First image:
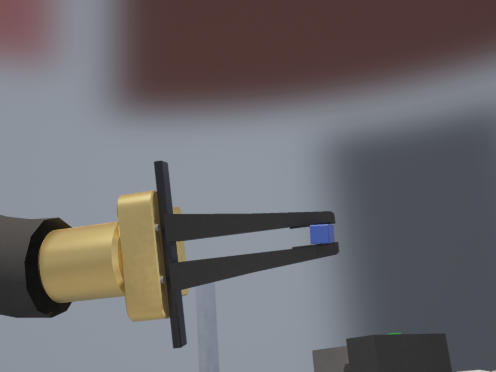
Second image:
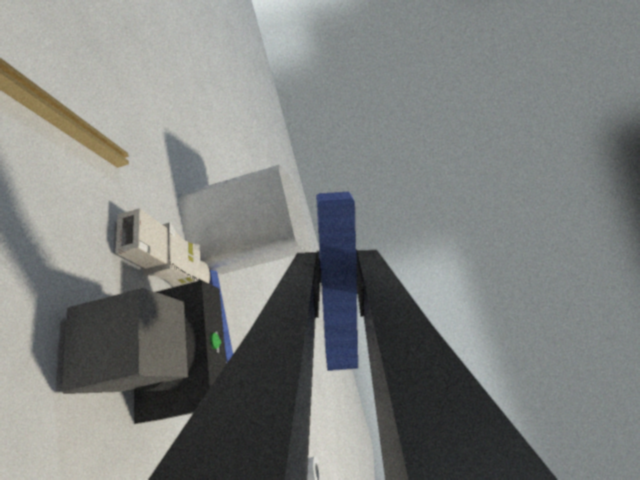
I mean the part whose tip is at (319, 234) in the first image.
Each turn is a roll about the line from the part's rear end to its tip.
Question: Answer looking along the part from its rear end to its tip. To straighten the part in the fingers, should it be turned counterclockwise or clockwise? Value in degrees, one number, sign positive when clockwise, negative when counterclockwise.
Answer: 5
